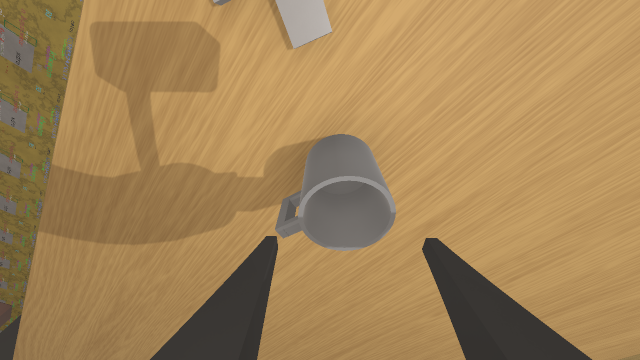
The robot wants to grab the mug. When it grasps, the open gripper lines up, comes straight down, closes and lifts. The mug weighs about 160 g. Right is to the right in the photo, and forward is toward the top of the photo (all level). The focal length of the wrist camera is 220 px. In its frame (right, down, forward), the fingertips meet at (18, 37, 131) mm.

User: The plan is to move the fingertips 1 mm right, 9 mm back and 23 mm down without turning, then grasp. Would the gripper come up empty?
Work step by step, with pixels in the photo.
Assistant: Open fingertips: (285, 225) and (409, 227)
Their height above the table: 80 mm
Way in: clear.
Between the pads: nothing. They close 4 mm short of it.
Answer: Yes

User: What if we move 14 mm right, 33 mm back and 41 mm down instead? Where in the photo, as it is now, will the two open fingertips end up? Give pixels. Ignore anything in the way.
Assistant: (307, 232) and (412, 233)

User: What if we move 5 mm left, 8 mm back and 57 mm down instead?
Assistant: (284, 196) and (388, 197)
